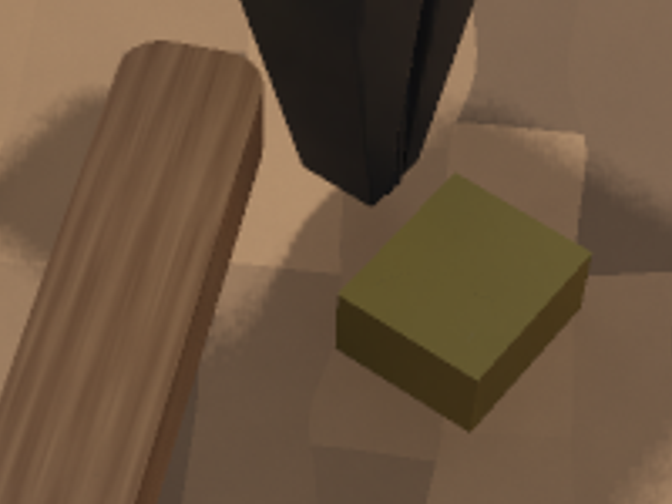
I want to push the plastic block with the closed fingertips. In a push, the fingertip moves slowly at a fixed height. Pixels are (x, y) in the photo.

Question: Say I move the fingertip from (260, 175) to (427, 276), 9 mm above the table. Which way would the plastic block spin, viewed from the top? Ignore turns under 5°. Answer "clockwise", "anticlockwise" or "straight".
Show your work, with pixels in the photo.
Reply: In the photo, it goes mostly right.
The center of mass is at (462, 301).
The push's line passes through the center of mass.
Pushing right, through the center of mass, slides it with almost no turn.
Answer: straight
